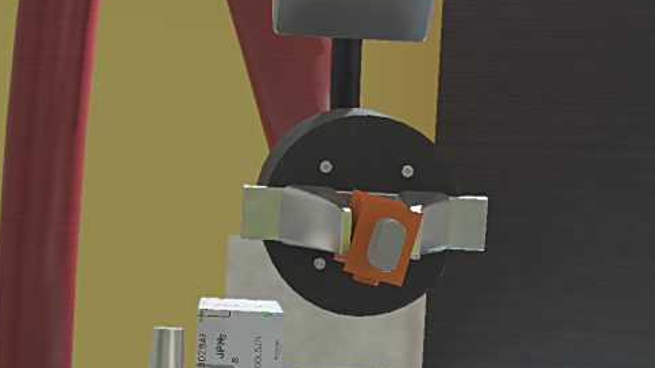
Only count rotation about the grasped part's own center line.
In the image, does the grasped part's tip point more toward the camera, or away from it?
Toward
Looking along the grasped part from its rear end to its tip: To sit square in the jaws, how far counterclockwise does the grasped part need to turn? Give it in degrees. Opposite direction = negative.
-13
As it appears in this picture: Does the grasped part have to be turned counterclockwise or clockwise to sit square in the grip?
Counterclockwise
